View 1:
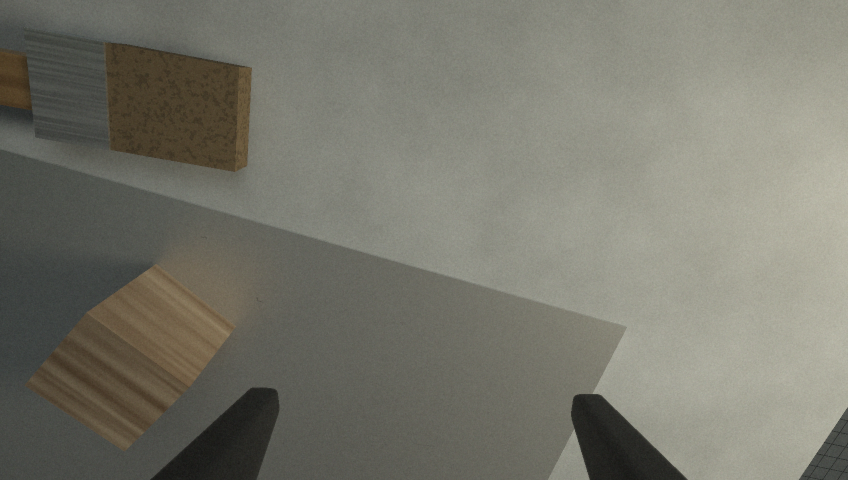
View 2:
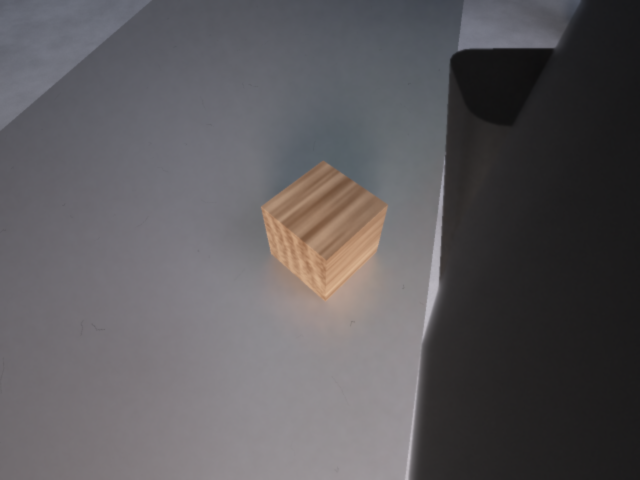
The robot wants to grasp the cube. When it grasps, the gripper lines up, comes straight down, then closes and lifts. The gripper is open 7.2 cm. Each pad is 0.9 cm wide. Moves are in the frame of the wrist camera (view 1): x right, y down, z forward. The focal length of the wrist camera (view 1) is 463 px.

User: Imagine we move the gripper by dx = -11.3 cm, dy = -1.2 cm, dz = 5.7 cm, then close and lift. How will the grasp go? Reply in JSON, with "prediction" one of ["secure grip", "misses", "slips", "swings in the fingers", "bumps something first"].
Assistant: {"prediction": "slips"}
